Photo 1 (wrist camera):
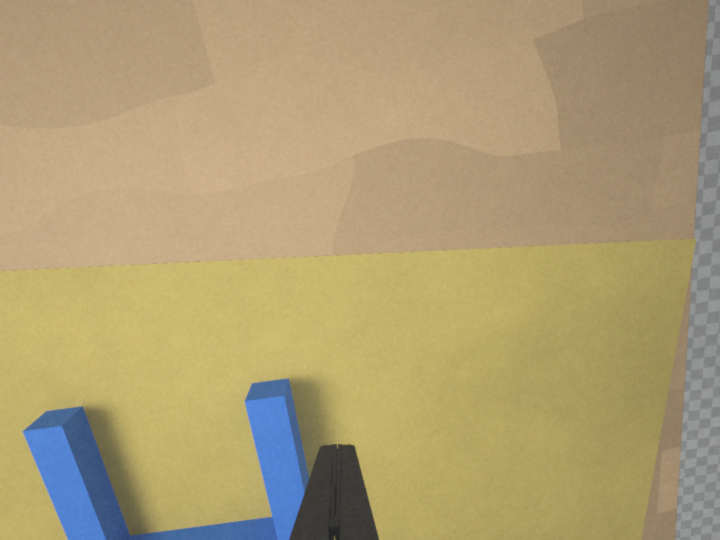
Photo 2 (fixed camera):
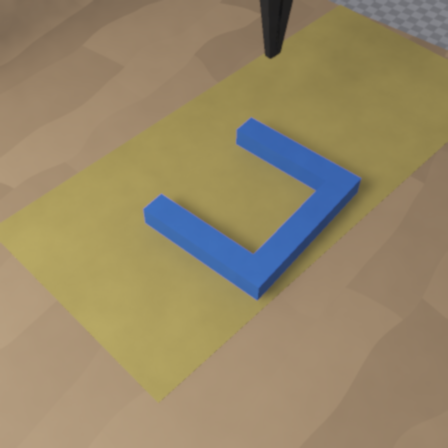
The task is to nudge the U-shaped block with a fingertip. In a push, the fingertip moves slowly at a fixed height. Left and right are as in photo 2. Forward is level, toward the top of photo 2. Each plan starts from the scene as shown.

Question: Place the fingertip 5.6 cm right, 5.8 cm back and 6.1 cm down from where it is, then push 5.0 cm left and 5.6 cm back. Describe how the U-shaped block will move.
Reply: It slides along with almost no turn.

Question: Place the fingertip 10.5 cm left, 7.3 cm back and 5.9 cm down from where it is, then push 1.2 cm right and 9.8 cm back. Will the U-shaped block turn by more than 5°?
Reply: Yes.

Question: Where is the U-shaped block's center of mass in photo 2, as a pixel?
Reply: [267, 208]
